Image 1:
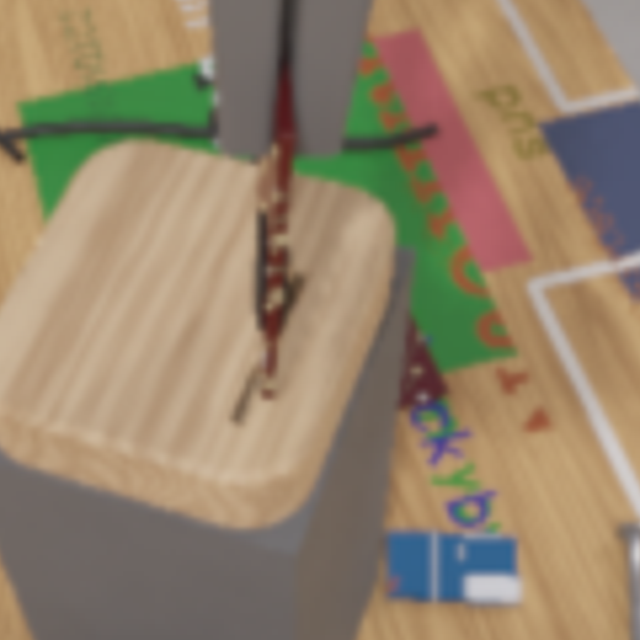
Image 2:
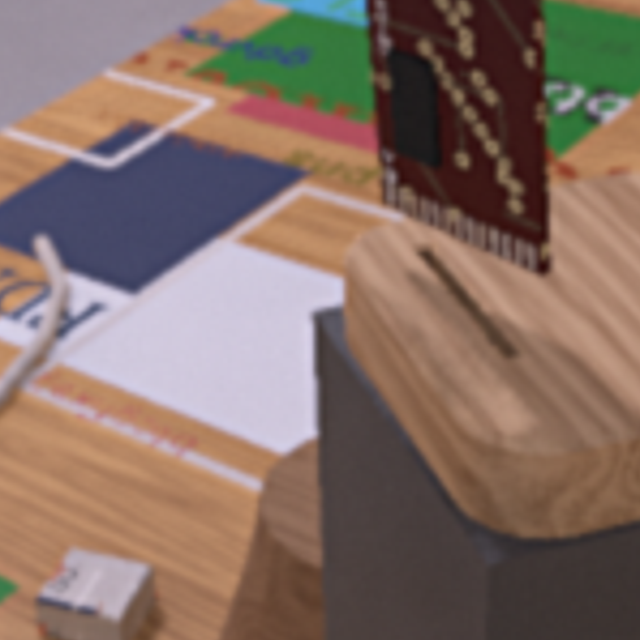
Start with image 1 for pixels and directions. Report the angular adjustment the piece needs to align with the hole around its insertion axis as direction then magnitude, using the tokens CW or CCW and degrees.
CW 22
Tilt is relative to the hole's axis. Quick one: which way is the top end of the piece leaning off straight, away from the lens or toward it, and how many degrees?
Toward the lens, 2°
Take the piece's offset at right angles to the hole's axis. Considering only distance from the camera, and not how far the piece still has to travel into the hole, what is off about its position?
It is too close to the camera
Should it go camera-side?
No.
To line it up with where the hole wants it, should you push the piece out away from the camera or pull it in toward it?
Push out
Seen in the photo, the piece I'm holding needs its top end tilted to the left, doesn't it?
Yes
